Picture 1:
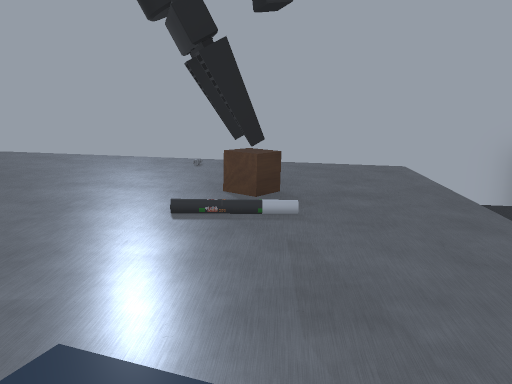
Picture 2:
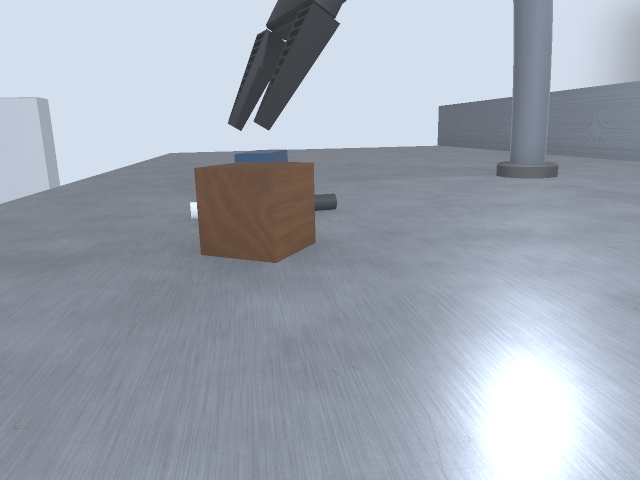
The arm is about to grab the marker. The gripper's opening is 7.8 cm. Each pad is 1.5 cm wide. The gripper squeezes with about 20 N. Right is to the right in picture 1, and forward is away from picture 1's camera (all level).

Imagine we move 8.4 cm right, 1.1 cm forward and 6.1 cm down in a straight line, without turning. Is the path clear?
Yes.
